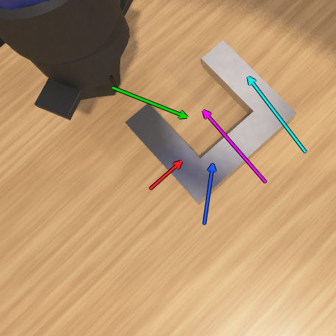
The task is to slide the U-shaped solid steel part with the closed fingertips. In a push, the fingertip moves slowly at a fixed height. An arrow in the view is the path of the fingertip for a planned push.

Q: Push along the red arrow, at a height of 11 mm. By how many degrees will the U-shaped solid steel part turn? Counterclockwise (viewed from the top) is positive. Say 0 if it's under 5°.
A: 0
